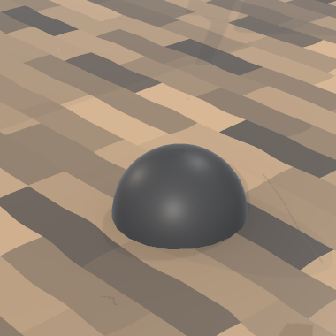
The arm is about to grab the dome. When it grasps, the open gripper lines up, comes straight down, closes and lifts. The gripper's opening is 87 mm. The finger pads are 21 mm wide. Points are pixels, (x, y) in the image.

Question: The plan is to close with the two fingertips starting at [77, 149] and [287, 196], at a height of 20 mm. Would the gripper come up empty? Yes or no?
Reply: Yes
